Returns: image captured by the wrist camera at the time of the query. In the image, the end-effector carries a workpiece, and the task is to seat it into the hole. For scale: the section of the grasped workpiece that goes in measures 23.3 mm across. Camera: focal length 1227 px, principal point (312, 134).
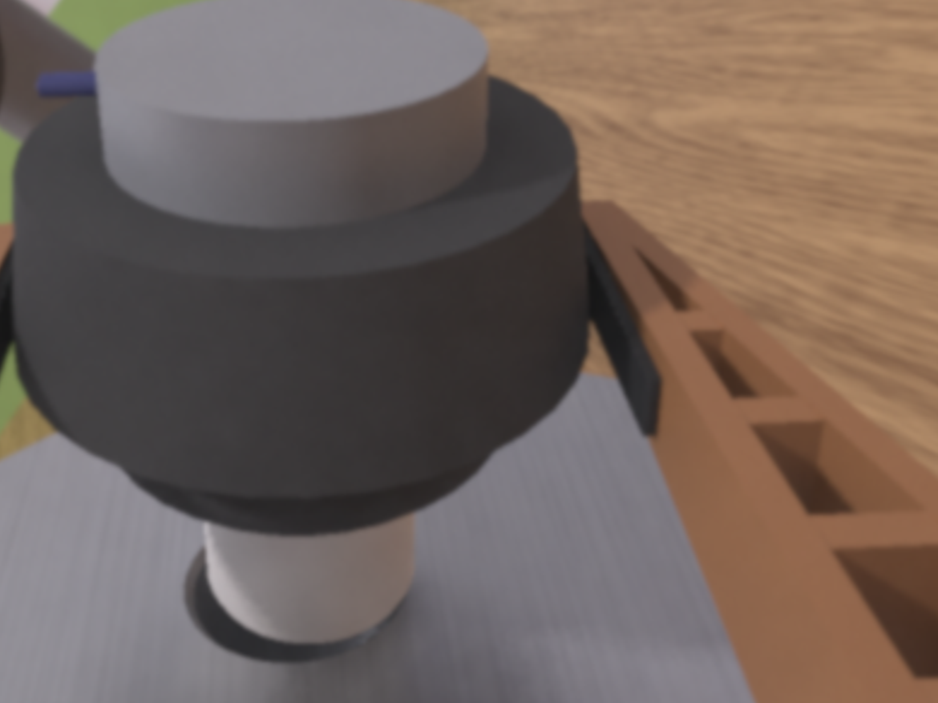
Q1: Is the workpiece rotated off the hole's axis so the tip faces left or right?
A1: left

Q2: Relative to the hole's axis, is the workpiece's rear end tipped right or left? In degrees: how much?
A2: right, 2 degrees

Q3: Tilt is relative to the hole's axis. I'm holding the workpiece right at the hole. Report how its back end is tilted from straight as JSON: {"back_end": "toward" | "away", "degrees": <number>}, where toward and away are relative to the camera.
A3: {"back_end": "toward", "degrees": 3}

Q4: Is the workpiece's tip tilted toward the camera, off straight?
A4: No.

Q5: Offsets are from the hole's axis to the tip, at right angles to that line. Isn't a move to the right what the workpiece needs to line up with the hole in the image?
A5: No

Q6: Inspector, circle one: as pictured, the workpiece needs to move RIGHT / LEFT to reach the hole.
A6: Left

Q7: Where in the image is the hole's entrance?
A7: (295, 578)

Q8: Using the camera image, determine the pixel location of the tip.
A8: (311, 567)

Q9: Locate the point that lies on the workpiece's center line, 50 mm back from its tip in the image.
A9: (296, 164)

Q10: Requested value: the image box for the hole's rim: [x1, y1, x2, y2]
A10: [192, 512, 398, 656]

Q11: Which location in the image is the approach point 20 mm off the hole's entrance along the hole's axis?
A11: (283, 428)

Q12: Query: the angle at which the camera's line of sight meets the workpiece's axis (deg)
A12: 47 degrees

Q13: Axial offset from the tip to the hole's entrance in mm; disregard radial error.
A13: 1 mm

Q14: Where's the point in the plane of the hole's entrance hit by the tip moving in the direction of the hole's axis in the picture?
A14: (312, 577)
